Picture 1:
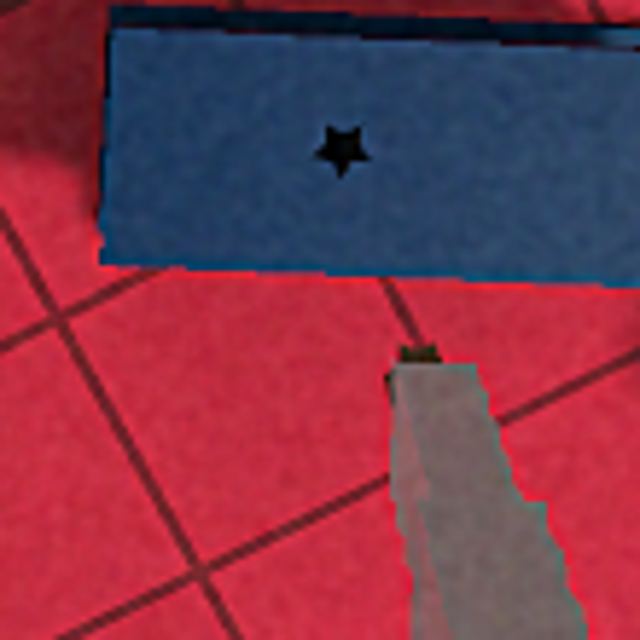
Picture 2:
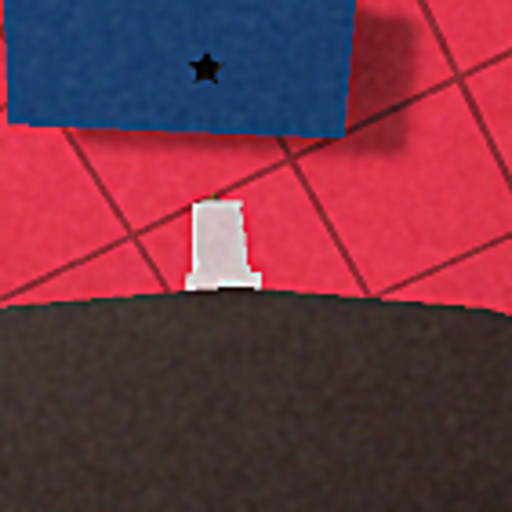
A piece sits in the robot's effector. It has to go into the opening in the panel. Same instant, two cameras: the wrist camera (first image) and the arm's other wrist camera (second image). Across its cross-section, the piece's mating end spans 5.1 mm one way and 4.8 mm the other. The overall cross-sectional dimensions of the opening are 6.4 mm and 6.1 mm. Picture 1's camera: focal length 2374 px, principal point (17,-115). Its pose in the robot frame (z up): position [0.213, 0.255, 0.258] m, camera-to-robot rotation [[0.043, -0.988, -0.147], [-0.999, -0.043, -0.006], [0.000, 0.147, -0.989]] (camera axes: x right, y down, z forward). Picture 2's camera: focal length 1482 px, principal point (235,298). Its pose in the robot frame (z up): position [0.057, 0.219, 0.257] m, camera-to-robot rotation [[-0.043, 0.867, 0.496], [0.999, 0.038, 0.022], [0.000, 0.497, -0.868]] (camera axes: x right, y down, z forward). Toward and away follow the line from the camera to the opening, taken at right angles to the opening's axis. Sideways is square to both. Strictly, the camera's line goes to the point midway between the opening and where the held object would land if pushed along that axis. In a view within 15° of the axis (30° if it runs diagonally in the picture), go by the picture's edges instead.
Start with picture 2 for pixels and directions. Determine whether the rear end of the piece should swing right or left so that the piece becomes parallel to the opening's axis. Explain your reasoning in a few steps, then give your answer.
Tip at (213,207)
20 mm back along its center line: (219,267)
If it were straight, that would be at (211,278)
The difference has a component of 7.1 px right
At about 7.95 px/mm, that's 7.1 / 7.95 = 0.9 mm
Its rear end leans asin(0.9 / 20) = 3° that way, so its tip points left
Final answer: Left

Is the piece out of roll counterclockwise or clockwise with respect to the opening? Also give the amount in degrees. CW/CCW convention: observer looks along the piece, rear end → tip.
Unclear from this view: probably between 20 degrees clockwise and 9 degrees counterclockwise. I'd look again from closer, or from another side.

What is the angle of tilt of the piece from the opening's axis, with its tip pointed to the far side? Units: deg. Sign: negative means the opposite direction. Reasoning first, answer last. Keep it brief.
If it were straight, the piece would be seen about 26° from end-on
It's seen about 22° from end-on
Its rear end leans 26 - 22 = 4° to the near side, so its tip points to the far side
Final answer: 4

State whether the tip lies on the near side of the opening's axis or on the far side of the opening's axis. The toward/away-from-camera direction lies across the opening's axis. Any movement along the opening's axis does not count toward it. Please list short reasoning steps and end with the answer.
Picture 2: tip at (213,207), opening at (206,69)
Picture 1: tip at (415,365), opening at (342,149)
Let g be the gap along the axis, d the offset away from picture 2's camera, and s the offset to the right in picture 2
s ≈ 2.0 mm
In picture 2 it looks 18.8 mm out along the axis: 0.36 g + 0.93 d - 0.01 s = 18.8
In picture 1 it looks 18.2 mm out along the axis: 0.29 g - 0.82 d - 0.49 s = 18.2
Solving: g = 58.9 mm, d = -2.6 mm
Final answer: Near side
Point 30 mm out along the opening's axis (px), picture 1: (386,231)
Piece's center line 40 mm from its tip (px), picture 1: (486,622)
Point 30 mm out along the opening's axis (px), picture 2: (203,138)
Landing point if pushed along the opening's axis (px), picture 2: (218,55)
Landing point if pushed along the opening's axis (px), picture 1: (322,171)

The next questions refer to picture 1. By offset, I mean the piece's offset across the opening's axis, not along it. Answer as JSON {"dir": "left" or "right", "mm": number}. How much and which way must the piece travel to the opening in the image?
{"dir": "right", "mm": 3.0}

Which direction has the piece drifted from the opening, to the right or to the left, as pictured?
It has drifted to the left.

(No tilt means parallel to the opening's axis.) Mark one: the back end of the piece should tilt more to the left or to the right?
right

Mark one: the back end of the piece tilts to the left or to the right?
left
